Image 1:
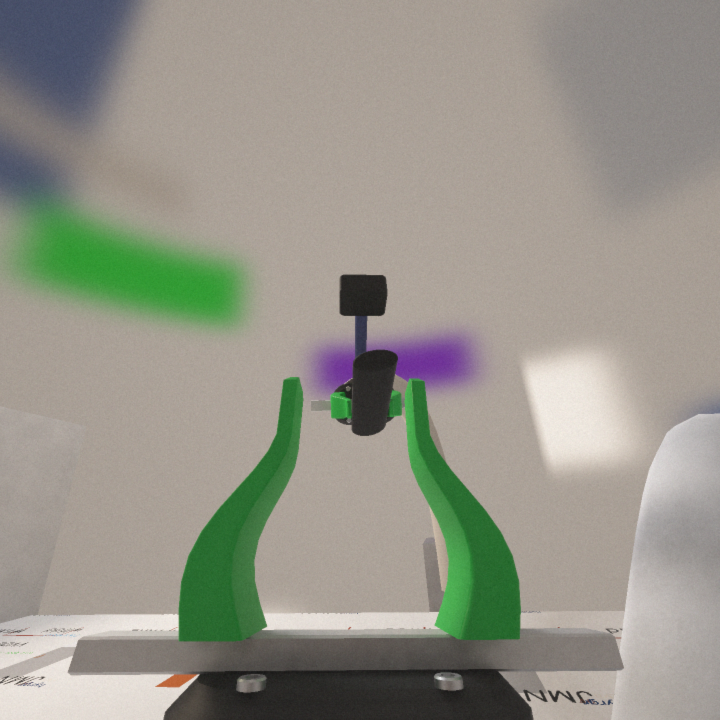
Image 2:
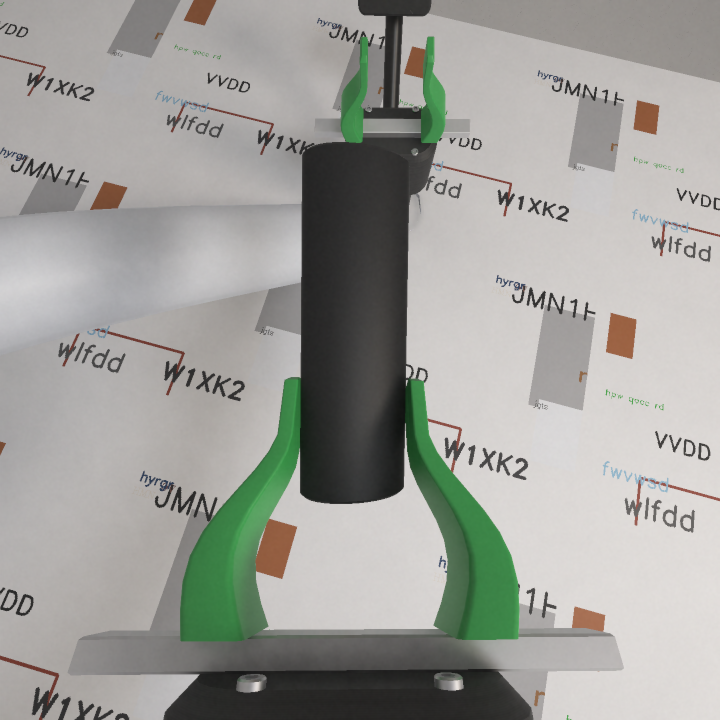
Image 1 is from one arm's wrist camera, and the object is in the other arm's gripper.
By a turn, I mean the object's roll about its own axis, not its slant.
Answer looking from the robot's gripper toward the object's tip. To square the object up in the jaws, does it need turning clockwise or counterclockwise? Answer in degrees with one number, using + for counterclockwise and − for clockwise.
+12
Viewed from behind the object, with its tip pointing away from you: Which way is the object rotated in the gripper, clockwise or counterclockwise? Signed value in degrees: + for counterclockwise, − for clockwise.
-12
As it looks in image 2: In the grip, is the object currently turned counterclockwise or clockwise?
clockwise
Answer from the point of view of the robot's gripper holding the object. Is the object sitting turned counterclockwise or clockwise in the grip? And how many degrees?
clockwise, 12°
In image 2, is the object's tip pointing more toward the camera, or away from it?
away
